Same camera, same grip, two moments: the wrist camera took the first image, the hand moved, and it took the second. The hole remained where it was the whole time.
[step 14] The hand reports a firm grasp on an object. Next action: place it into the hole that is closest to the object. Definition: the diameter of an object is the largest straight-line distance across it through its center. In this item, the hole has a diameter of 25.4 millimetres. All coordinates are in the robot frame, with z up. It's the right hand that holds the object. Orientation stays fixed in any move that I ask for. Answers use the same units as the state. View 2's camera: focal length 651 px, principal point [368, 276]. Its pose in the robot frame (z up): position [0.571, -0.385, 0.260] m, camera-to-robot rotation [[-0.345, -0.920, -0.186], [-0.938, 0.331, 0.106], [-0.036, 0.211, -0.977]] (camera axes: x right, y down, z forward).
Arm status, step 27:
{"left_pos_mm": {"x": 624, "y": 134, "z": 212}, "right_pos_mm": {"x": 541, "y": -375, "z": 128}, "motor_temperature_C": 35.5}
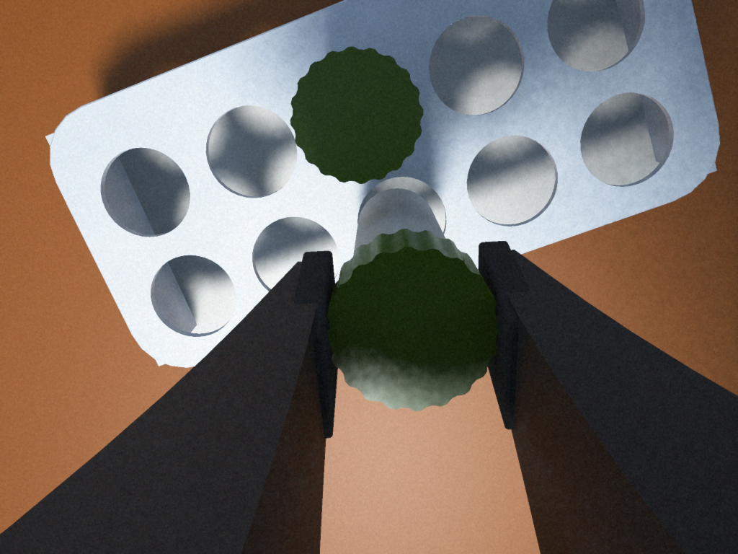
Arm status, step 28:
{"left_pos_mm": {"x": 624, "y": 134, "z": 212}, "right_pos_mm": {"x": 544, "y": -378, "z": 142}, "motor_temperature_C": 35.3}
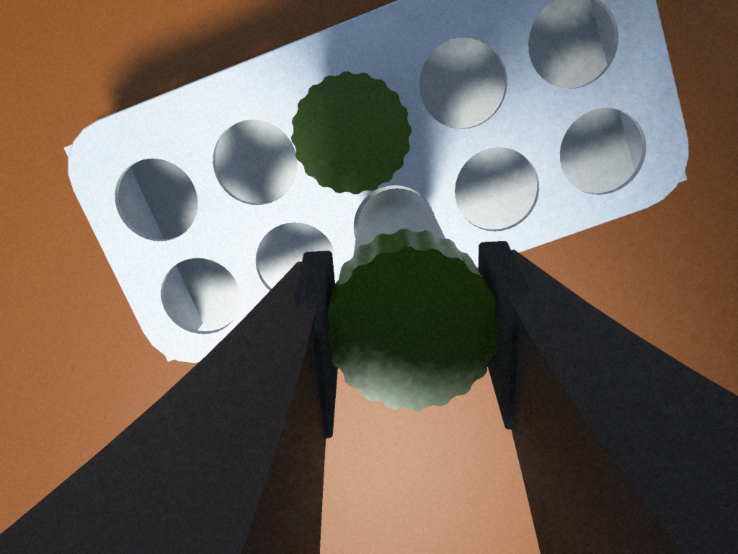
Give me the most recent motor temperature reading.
35.3 C
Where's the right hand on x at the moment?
544 mm
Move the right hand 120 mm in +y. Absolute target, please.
{"x": 544, "y": -258, "z": 142}
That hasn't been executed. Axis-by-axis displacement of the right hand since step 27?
{"x": 3, "y": -3, "z": 14}
